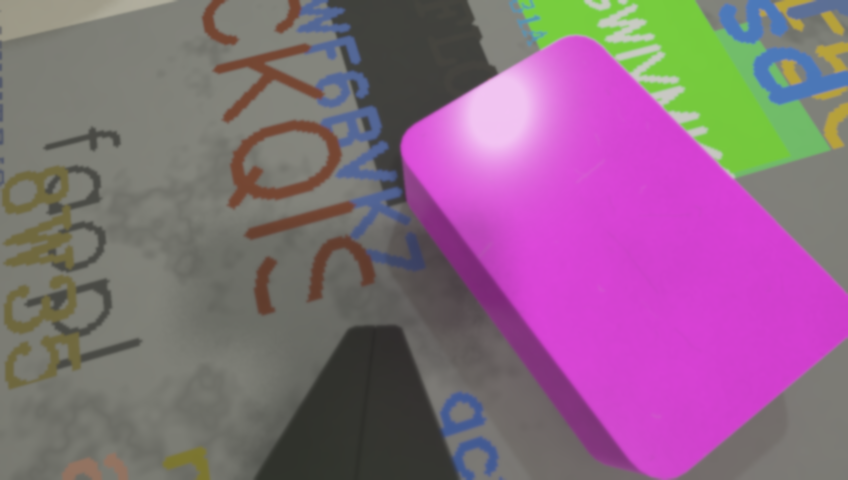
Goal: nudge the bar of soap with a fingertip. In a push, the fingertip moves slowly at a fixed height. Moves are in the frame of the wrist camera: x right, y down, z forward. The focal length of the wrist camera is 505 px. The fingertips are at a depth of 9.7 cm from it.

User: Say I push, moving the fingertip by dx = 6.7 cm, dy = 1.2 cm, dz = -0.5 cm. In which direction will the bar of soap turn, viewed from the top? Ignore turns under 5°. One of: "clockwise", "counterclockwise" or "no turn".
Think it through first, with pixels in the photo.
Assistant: The push goes from (376, 331) to (740, 405).
In the photo, it goes mostly right.
The center of mass is at (594, 242). Projected to the push's height, it's at (602, 233).
The push's line passes below the center of mass.
Pushing right, below the center of mass, turns it counterclockwise.
Answer: counterclockwise

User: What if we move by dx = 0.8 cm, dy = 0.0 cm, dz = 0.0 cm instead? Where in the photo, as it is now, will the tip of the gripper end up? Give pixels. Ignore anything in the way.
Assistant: (417, 332)

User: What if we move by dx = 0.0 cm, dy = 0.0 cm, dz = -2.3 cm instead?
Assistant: (361, 361)

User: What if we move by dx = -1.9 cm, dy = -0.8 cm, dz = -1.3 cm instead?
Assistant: (252, 296)

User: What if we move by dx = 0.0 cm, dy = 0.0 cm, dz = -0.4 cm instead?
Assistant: (374, 338)

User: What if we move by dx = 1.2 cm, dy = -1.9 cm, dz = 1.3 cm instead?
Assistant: (437, 231)
